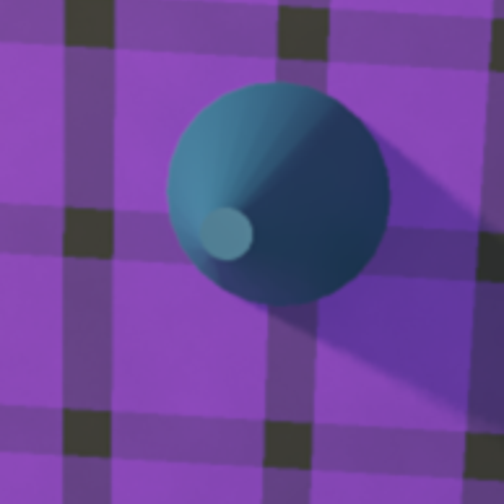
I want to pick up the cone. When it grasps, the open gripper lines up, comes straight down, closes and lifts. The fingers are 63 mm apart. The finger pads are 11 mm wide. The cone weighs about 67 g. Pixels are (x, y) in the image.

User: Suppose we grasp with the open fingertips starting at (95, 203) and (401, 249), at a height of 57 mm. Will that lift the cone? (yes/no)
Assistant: yes
